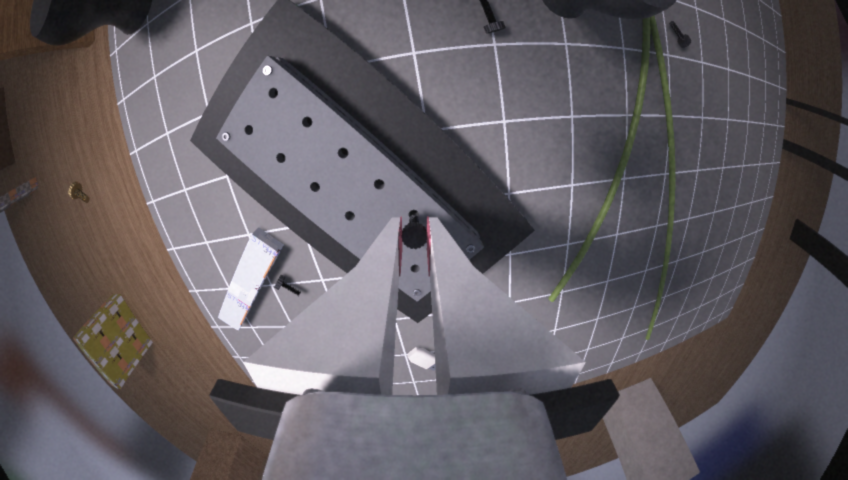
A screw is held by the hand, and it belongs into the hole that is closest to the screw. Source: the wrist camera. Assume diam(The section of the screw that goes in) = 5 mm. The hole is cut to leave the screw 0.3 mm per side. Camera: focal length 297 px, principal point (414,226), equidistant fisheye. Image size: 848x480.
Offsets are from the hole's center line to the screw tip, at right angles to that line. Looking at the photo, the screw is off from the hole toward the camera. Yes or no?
No
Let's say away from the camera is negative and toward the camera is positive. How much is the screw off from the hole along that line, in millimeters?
-1 mm
